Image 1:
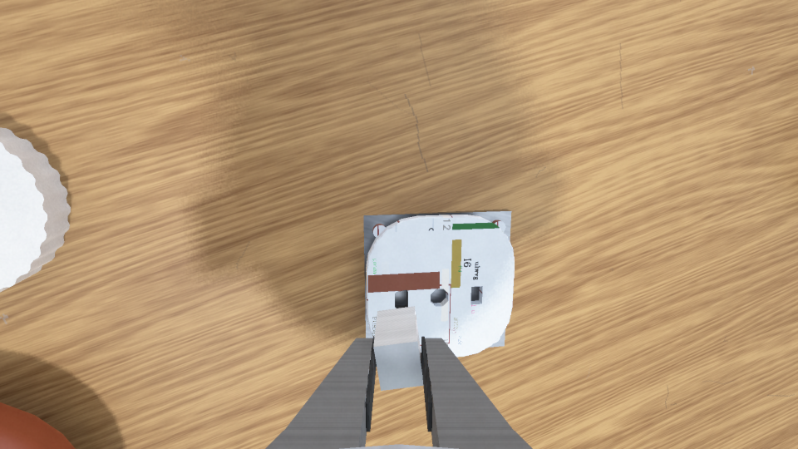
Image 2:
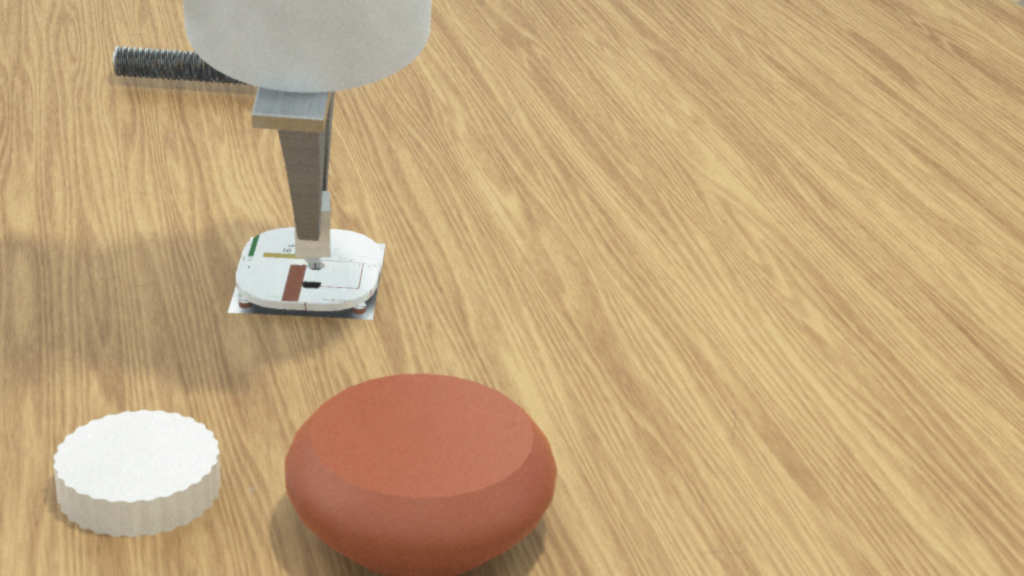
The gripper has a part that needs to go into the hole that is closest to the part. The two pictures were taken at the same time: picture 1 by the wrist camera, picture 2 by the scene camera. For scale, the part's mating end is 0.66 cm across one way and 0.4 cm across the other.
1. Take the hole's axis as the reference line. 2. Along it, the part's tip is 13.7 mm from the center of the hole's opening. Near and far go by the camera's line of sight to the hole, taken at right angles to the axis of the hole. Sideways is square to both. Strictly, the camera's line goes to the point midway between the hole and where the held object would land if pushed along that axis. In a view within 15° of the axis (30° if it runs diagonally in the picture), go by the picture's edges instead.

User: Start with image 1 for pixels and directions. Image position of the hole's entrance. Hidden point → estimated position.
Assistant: (401, 300)
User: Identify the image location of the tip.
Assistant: (398, 319)
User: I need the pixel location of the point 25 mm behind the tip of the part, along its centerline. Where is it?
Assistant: (398, 358)
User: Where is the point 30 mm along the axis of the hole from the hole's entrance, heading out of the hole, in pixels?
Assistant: (417, 336)
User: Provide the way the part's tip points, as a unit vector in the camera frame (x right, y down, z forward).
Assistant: [0.00, -0.23, 0.97]
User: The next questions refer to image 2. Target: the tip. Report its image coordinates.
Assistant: (313, 259)
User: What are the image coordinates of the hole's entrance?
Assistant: (311, 285)
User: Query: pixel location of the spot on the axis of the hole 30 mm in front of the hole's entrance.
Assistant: (309, 219)
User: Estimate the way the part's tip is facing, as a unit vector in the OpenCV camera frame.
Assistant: [-0.07, 0.74, 0.67]
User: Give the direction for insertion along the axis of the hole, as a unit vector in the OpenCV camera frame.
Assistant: [-0.05, 0.84, 0.54]
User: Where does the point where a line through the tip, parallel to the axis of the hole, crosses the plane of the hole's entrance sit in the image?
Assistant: (313, 289)
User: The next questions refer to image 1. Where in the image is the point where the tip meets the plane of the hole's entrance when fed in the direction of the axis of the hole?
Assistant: (393, 303)
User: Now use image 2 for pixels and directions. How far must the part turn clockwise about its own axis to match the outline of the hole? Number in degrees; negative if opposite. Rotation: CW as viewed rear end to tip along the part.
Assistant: 8.0
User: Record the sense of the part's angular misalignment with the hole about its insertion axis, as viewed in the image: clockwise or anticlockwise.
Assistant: anticlockwise
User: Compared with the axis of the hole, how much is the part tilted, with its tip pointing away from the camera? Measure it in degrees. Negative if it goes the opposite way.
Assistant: 9.2
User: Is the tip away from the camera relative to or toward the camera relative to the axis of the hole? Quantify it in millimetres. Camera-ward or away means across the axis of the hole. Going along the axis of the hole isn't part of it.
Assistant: toward, 3.3 mm
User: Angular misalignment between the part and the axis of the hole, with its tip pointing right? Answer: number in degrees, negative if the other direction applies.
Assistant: -0.2
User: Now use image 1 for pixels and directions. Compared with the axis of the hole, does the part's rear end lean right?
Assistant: no
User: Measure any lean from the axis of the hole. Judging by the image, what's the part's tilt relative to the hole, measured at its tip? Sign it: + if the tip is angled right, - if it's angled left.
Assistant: 9.0°
